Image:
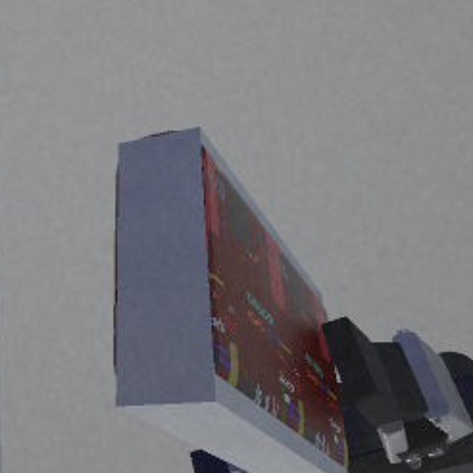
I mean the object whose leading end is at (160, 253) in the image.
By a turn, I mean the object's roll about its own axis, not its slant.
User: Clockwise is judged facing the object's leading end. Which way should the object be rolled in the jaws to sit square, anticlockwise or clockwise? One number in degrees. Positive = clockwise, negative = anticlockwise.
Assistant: -13
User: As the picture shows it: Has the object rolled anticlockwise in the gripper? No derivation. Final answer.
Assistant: no
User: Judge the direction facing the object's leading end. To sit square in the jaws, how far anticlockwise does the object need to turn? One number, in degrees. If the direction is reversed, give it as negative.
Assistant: 13
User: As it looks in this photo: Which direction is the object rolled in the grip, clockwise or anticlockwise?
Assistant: clockwise
